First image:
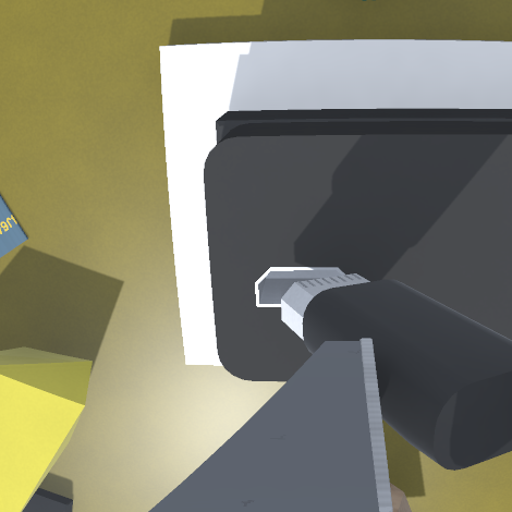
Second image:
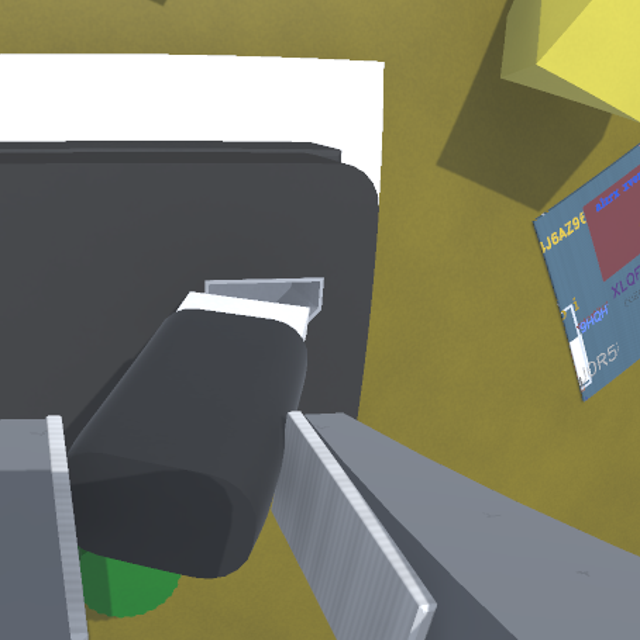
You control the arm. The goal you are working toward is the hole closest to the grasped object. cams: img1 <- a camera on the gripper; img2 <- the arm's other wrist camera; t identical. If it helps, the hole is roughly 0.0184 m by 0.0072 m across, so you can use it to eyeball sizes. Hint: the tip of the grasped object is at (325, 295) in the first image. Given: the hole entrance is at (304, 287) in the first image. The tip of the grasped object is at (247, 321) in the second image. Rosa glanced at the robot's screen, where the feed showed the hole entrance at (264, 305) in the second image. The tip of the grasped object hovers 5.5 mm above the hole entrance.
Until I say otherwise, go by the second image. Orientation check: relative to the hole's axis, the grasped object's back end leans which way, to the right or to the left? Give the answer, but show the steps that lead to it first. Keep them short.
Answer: Tip at (247, 321)
50 mm back along its center line: (156, 506)
If it were straight, that would be at (387, 477)
The difference has a component of 211.6 px to the left
At about 10.0 px/mm, that's 211.6 / 10.0 = 21.2 mm
Its back end leans asin(21.2 / 50) = 25° that way, so its tip points to the right
Answer: left

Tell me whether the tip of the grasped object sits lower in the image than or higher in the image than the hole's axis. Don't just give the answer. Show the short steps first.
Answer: Tip at (247, 321), hole at (264, 305)
Gap along the axis ≈ 5.5 mm
Pushed straight in, it lands at (238, 310)
Its miss has a component of 5.0 px toward the bottom of the picture
Scale that way ≈ 6.2 px/mm
Offset = 5.0 / 6.2 = 0.8 mm
Answer: lower

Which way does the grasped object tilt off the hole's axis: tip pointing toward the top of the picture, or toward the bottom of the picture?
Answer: up
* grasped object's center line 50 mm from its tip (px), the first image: (491, 409)
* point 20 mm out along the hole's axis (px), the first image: (299, 334)
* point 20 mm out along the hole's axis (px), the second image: (307, 346)
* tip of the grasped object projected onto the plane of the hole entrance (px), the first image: (325, 283)
